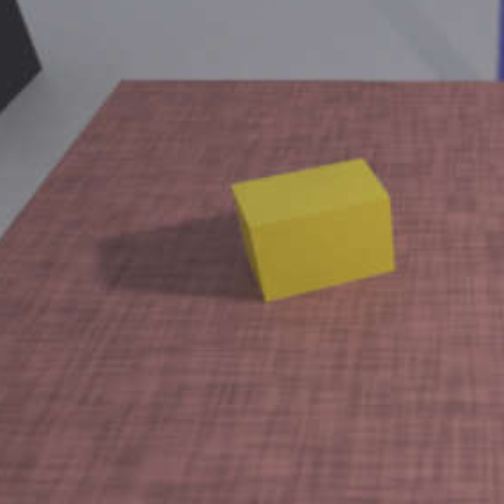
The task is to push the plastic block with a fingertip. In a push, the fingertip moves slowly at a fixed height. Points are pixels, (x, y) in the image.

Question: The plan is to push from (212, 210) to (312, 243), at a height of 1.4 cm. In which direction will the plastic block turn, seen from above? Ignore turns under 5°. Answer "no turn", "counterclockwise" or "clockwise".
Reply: counterclockwise
